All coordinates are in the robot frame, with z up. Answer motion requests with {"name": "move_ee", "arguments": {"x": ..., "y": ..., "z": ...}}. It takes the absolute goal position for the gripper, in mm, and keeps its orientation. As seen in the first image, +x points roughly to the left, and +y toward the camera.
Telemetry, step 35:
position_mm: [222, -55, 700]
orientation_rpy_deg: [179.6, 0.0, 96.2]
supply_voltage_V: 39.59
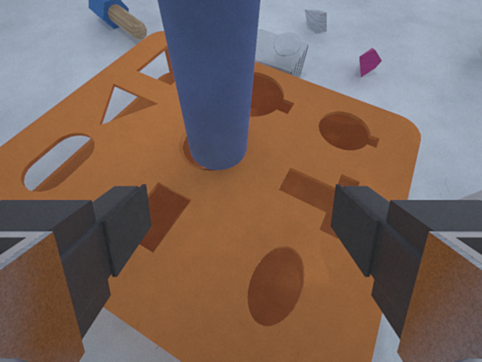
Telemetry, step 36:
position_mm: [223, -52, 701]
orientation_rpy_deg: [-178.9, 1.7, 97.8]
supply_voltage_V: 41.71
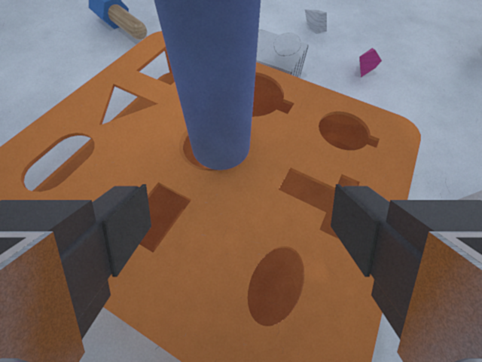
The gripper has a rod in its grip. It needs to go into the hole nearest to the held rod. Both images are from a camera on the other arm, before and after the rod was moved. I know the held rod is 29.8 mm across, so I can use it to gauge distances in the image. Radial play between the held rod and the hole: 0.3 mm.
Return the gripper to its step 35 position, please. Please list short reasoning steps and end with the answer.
Now at [223, -52, 701]
Move by [-1, -3, -1]
x: 223 - 1 = 222
y: -52 - 3 = -55
z: 701 - 1 = 700
=> {"name": "move_ee", "arguments": {"x": 222, "y": -55, "z": 700}}
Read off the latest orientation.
[-178.9, 1.7, 97.8]
